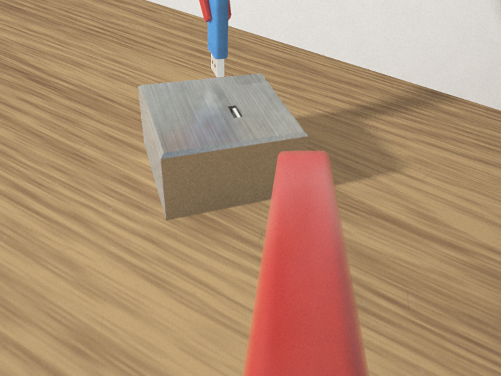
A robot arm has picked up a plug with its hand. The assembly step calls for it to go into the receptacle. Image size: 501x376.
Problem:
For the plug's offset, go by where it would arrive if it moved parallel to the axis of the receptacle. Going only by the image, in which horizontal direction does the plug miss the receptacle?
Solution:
Leftward
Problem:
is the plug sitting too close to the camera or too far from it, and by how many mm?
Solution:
too far from the camera, 31.7 mm
